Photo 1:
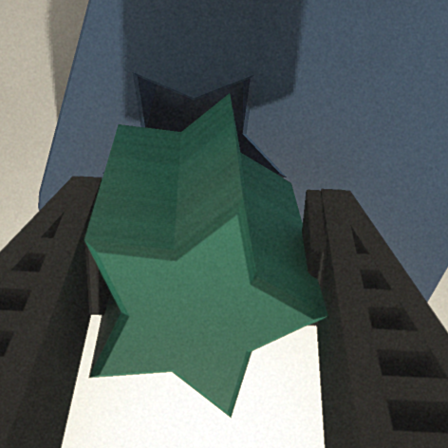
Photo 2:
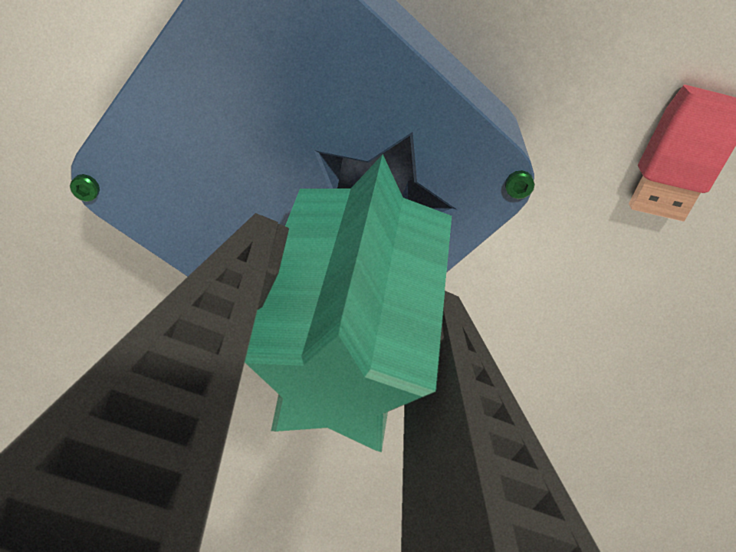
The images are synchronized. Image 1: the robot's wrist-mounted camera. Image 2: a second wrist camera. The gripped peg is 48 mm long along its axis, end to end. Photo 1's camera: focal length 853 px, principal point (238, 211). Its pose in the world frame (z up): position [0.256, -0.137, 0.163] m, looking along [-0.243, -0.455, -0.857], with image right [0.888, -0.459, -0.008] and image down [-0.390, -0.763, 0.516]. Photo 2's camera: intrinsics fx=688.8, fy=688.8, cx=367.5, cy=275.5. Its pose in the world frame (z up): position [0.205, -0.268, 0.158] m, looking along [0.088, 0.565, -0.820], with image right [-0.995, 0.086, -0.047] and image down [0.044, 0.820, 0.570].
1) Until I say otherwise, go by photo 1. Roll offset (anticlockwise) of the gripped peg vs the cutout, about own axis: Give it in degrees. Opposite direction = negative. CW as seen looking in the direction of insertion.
16
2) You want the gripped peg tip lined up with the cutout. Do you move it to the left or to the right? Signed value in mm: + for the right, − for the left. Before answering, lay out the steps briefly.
Tip at (196, 178), cutout at (194, 148)
Gap along the axis ≈ 9.7 mm
Pushed straight in, it lands at (199, 152)
Its miss has a component of 5.4 px to the right
Scale that way ≈ 5.48 px/mm
Offset = 5.4 / 5.48 = 1.0 mm
Answer: -1.0
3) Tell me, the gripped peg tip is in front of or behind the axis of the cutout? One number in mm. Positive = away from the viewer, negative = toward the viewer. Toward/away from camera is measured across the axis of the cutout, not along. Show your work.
Photo 1: tip at (196, 178), cutout at (194, 148)
Photo 2: tip at (373, 219), cutout at (377, 201)
Let g be the gap along the axis, d the offset away from photo 1's camera, and s the offset to the right in photo 1
s ≈ 1.0 mm
In photo 1 it looks 5.1 mm out along the axis: 0.45 g + 0.89 d - 0.01 s = 5.1
In photo 2 it looks 3.7 mm out along the axis: 0.48 g - 0.79 d - 0.38 s = 3.7
Solving: g = 9.8 mm, d = 0.8 mm
Answer: 0.8
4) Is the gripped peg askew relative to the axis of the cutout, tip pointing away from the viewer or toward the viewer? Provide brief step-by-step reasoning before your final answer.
Tip at (196, 178)
30 mm back along its center line: (195, 254)
If it were straight, that would be at (186, 279)
The difference has a component of 24.8 px toward the viewer
At about 5.79 px/mm, that's 24.8 / 5.79 = 4.3 mm
Its tail end leans asin(4.3 / 30) = 8° that way, so its tip points away from the viewer
Answer: away
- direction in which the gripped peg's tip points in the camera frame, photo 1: [-0.04, -0.39, 0.92]
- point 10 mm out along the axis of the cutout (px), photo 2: (375, 224)
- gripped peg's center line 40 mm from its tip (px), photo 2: (339, 362)
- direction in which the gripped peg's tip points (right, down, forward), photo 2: [0.15, -0.65, 0.75]
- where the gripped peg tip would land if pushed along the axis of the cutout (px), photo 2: (375, 196)
